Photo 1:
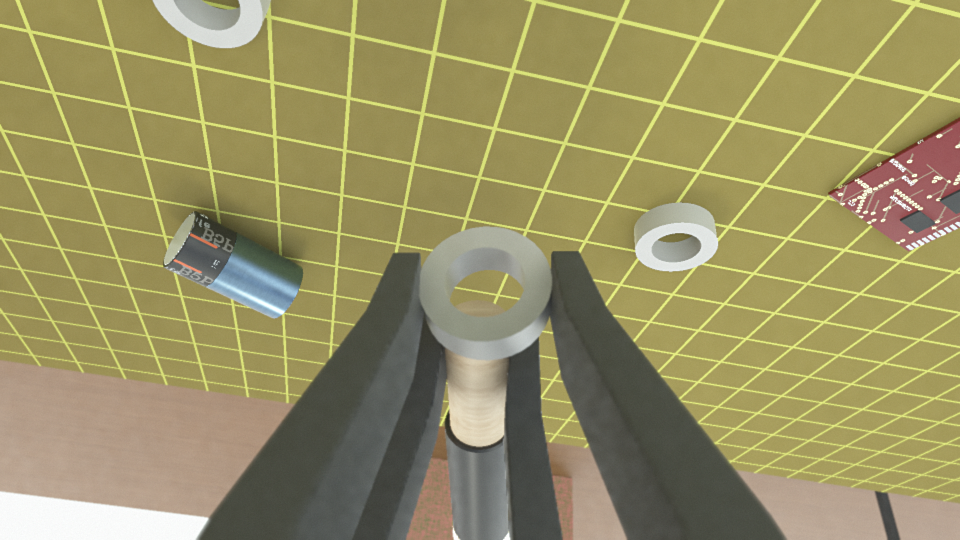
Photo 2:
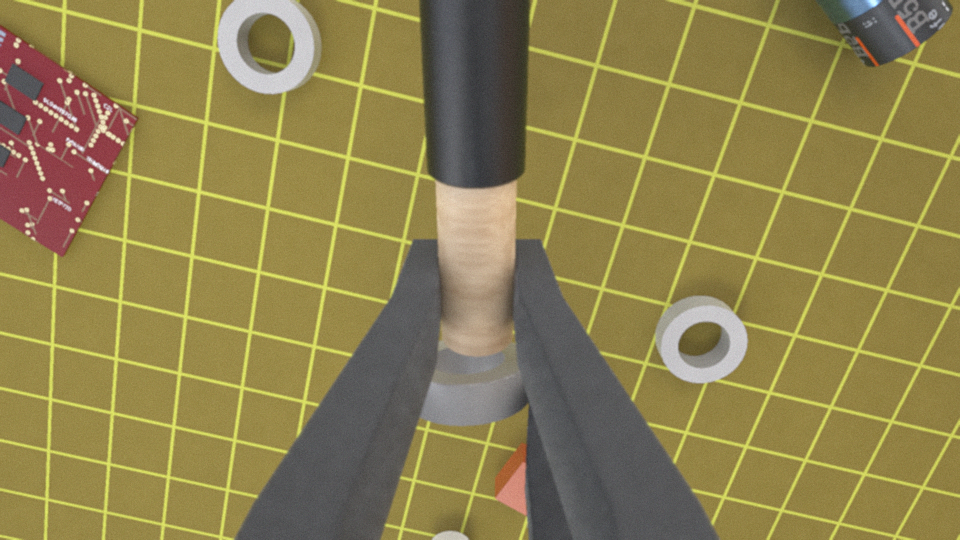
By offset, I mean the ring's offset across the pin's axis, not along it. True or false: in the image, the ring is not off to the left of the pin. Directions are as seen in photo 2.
False

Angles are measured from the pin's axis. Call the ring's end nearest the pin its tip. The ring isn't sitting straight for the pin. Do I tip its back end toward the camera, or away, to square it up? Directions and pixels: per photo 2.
Away

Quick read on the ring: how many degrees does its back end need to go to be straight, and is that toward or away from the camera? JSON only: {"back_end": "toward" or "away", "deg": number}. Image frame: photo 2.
{"back_end": "away", "deg": 15}

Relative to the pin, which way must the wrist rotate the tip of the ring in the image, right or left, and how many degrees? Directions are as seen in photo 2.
Right, 2 degrees

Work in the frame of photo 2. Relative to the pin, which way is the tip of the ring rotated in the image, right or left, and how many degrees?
Left, 2 degrees
